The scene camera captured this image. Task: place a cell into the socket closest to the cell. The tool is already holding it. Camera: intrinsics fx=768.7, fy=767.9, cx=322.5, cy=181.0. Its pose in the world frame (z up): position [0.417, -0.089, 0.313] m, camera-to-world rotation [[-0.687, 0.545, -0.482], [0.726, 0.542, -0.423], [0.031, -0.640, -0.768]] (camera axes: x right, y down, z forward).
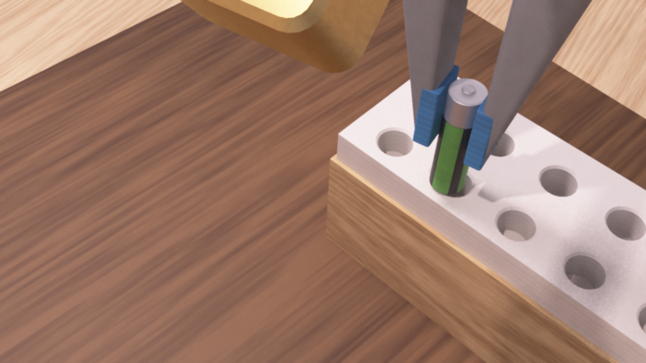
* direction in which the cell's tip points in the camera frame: [-0.03, 0.64, 0.77]

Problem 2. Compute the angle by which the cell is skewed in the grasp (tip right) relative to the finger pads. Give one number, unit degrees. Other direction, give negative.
0
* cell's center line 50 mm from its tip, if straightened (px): [468, 91]

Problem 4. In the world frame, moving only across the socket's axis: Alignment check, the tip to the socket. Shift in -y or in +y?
+y

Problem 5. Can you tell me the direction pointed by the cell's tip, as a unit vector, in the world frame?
[0.00, 0.00, -1.00]
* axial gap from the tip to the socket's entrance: 1.0 mm

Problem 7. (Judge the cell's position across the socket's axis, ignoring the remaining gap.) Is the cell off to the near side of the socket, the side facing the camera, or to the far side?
near
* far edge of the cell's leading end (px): [449, 168]
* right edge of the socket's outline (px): [472, 185]
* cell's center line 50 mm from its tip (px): [468, 91]
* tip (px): [446, 181]
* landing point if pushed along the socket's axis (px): [446, 183]
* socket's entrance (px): [453, 181]

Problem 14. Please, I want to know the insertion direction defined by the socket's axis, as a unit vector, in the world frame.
[0.00, 0.00, -1.00]
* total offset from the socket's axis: 3.4 mm
